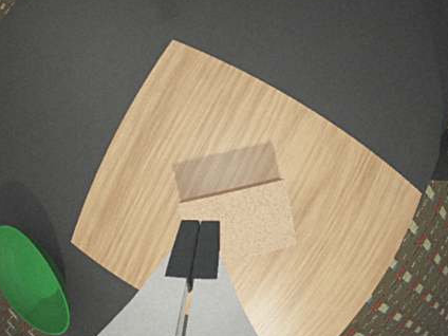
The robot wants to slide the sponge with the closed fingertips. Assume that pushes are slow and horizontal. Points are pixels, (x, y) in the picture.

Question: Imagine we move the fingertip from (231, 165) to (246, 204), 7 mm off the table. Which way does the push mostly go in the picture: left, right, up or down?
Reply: down

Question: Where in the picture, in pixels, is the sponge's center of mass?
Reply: (238, 222)

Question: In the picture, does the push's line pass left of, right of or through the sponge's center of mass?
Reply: Right of it

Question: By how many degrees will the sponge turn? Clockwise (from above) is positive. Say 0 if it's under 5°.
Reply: 17
